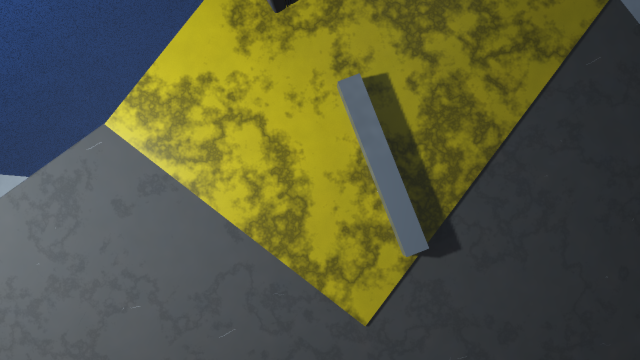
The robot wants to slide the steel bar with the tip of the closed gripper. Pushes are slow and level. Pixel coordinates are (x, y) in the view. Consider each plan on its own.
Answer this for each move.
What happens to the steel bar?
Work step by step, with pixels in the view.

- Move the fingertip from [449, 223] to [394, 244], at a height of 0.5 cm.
Center of mass: [381, 164]
Looking along the push, its line passes 7.3 cm left of the center of mass.
Pushing on the left turns it clockwise.
Answer: It slides, and turns clockwise by about 20° (seen from above).

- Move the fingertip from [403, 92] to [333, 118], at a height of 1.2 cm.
Center of mass: [381, 164]
Looking along the push, its line passes 5.5 cm right of the center of mass.
Pushing on the right turns it counterclockwise.
Answer: It slides, and turns counterclockwise by about 25° (seen from above).

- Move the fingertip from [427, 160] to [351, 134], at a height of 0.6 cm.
Center of mass: [381, 164]
Looking along the push, its line passes 1.8 cm right of the center of mass.
Pushing on the right turns it counterclockwise.
Answer: It slides, and turns counterclockwise by about 20° (seen from above).

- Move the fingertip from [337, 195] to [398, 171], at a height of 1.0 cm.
Center of mass: [381, 164]
Looking along the push, its line passes 1.1 cm right of the center of mass.
Pushing on the right turns it counterclockwise.
Answer: It slides, and turns counterclockwise by about 20° (seen from above).

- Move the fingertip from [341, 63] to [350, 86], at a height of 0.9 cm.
Center of mass: [381, 164]
The line of the push goes through the center of mass.
That leaves almost no lever to turn it.
Answer: It slides along with almost no turn.
